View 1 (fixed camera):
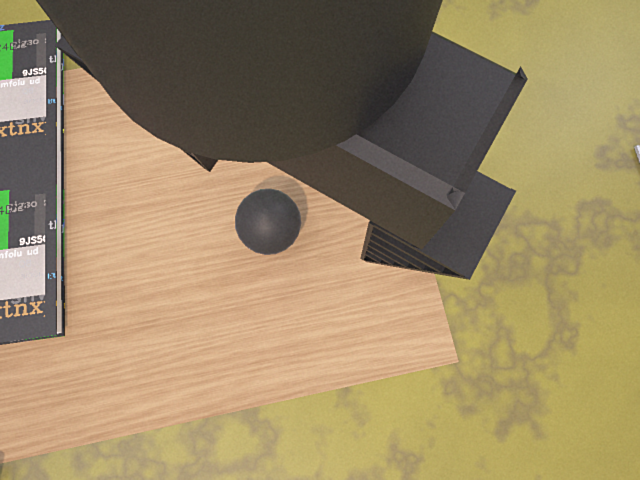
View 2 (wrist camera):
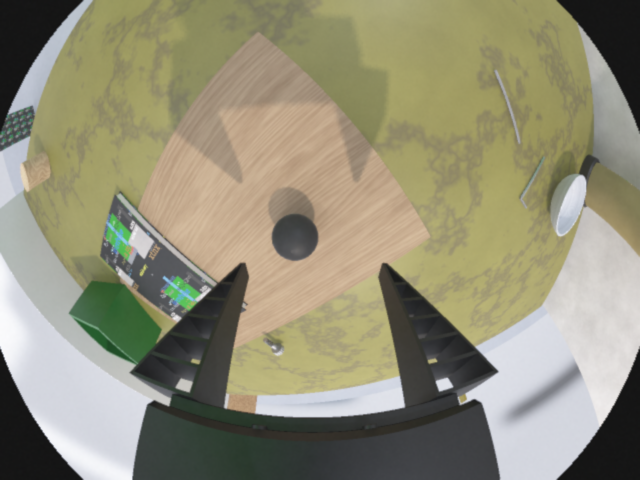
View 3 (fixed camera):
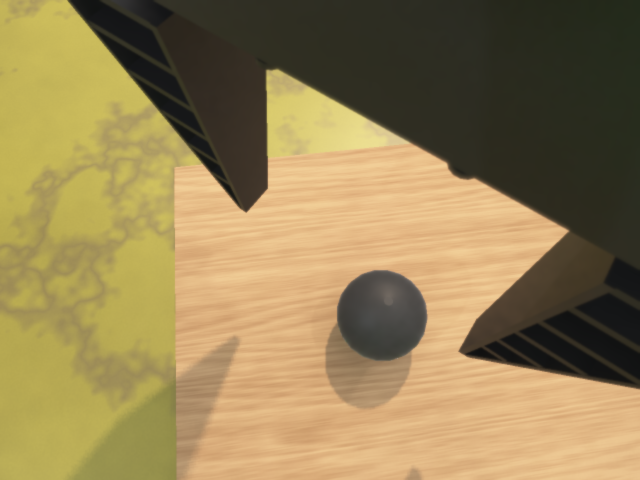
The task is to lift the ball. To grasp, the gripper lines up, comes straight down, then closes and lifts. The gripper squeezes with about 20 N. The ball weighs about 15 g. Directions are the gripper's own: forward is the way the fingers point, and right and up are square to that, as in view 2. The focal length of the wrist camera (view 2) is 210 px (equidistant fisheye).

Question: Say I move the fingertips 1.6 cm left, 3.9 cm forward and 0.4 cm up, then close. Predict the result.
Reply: It's held firmly, and lifts cleanly.

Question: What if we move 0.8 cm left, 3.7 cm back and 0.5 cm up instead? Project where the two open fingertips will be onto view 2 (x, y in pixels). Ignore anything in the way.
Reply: [214, 312] and [384, 315]

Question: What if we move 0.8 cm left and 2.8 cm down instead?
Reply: [245, 298] and [360, 299]
